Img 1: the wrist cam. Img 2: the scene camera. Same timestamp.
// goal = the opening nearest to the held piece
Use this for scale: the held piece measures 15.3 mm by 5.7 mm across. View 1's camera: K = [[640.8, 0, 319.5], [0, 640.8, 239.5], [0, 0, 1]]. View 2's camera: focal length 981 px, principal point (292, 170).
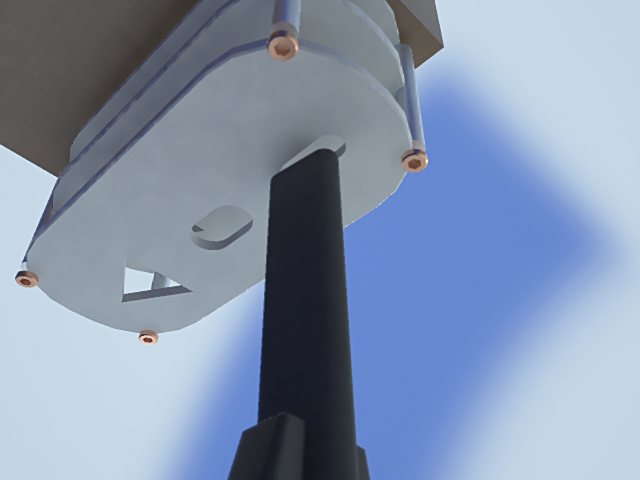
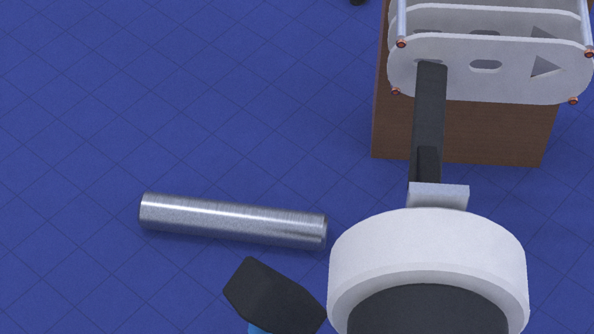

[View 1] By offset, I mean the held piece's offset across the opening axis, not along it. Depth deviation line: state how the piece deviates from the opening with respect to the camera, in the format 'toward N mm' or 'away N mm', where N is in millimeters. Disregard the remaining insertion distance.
away 1.5 mm
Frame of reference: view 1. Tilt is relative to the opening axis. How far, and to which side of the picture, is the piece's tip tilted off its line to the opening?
2° to the left
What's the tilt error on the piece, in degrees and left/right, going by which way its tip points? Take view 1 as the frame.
2° left
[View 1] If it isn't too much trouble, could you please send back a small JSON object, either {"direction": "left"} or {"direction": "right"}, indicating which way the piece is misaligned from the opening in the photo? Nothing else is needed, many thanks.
{"direction": "left"}
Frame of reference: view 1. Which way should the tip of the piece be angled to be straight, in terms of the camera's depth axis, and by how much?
Toward the camera, 3°
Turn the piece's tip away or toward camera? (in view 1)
toward
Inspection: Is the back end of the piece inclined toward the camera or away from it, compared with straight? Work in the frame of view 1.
The back end is inclined 3° toward the camera.
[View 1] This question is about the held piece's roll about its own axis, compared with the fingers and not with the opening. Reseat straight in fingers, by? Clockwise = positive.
-9°
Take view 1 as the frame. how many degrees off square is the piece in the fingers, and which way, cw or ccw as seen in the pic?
9° cw
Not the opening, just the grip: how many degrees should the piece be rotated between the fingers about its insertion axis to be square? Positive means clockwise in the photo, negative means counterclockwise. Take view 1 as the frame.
-9°
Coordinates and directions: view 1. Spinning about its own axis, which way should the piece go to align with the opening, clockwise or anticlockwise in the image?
It should go anticlockwise.
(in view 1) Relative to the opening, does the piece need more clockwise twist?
No.
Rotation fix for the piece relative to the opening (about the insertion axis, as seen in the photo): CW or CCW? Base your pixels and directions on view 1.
CCW
